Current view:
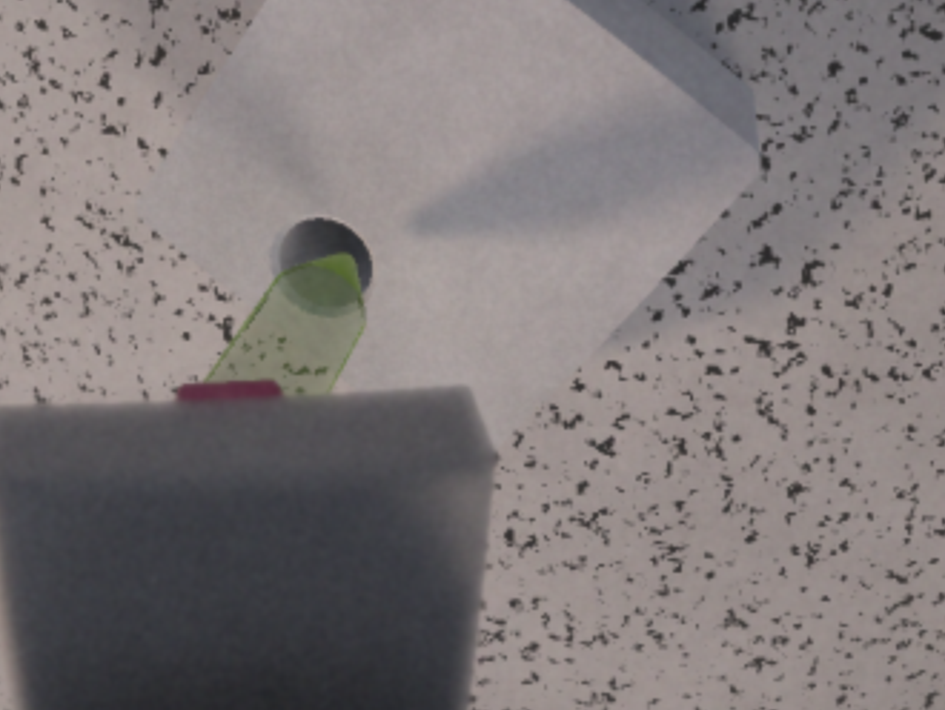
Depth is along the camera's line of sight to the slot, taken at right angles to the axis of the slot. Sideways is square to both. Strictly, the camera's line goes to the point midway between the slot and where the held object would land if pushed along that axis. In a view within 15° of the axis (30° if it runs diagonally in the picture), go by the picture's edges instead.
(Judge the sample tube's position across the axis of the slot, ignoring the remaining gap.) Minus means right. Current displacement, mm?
-2.5 mm
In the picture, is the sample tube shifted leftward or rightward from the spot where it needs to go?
It's shifted rightward.
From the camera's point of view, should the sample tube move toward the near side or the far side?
Toward the far side.
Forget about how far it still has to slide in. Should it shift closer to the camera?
No
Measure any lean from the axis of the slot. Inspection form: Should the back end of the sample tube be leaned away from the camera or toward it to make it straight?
The back end should be leaned 5° toward the camera.
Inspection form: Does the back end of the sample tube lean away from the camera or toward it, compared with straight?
The back end leans 5° away from the camera.
